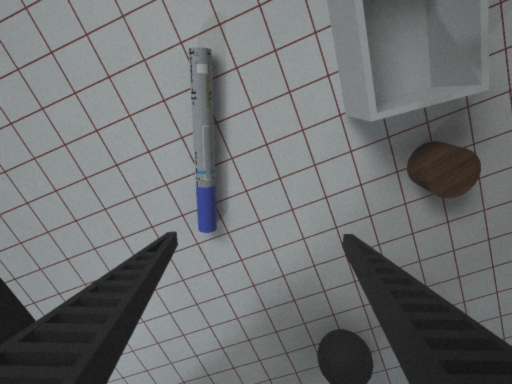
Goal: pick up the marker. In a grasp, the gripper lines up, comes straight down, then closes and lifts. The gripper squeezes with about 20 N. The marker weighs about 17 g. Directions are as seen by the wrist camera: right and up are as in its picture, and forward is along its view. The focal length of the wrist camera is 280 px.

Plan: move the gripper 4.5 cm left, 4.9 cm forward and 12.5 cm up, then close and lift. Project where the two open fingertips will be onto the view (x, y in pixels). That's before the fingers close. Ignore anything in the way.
(133, 51) and (258, 52)

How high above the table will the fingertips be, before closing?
0.6 cm

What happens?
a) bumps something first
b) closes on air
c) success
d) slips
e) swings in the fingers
c
